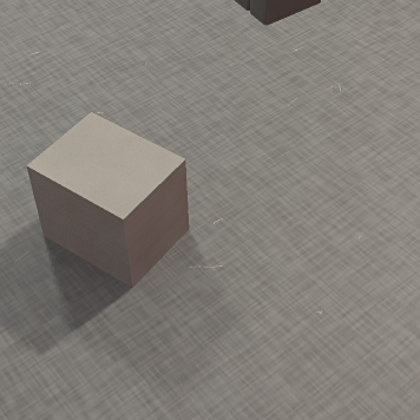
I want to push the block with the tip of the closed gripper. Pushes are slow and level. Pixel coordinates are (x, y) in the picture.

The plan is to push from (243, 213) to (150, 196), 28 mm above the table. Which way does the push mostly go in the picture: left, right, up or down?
left

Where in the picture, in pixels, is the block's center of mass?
(111, 198)

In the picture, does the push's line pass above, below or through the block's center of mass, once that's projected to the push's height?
Through it

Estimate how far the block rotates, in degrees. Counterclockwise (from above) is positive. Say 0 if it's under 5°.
0
